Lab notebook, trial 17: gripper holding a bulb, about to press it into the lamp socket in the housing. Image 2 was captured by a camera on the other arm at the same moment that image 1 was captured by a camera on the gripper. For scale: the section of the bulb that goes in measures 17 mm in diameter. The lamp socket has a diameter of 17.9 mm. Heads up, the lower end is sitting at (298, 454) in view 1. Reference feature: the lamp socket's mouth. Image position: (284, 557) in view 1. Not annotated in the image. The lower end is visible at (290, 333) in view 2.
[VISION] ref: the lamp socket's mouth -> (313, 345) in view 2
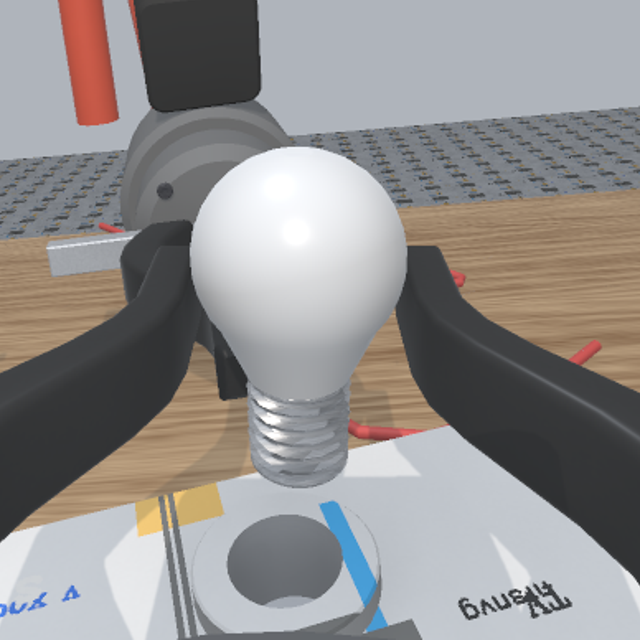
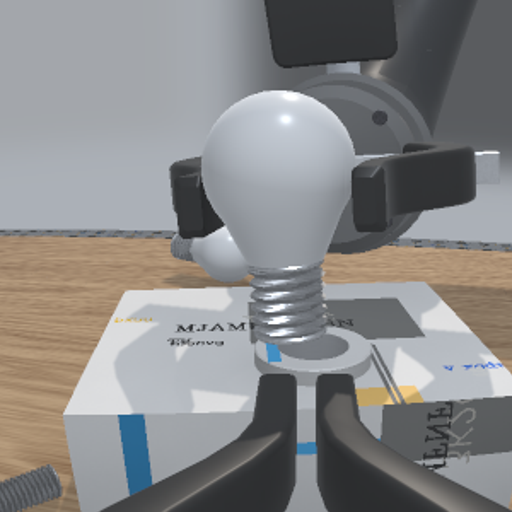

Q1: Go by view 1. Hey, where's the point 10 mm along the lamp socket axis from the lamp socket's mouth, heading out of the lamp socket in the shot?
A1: (279, 503)
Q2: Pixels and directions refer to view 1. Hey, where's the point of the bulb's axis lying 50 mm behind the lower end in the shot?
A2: (297, 172)
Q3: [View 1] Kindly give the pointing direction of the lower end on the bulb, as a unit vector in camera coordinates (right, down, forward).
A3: [0.02, 0.95, 0.30]
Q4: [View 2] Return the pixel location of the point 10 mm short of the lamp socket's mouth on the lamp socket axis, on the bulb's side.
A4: (313, 307)
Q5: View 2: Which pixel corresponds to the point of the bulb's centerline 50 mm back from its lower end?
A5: (274, 106)
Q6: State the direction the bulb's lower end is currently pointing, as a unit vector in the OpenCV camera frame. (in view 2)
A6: [0.07, 0.96, 0.27]
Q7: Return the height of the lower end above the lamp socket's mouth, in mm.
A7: 8 mm
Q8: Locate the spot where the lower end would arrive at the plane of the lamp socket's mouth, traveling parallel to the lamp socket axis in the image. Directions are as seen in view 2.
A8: (290, 366)
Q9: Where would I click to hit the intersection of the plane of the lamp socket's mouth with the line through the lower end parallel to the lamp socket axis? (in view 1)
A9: (302, 494)
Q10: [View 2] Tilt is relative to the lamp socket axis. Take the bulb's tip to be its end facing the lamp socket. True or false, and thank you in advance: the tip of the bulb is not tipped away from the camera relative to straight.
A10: True
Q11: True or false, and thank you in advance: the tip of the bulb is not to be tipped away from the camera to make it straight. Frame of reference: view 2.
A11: False
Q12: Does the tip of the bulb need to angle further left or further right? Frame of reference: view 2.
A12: Further left
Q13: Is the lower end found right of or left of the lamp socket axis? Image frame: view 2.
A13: left
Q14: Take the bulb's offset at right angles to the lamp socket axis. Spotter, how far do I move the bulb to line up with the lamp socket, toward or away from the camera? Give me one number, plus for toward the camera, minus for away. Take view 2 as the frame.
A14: -13 mm
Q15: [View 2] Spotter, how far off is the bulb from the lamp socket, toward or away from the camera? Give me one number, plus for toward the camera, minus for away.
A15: +13 mm
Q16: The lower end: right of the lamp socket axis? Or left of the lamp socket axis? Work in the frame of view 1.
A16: right
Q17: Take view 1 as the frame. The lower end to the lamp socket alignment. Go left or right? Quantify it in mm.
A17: left, 4 mm
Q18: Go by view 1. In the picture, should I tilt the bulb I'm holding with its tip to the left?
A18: No
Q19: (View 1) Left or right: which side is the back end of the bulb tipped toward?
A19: Right
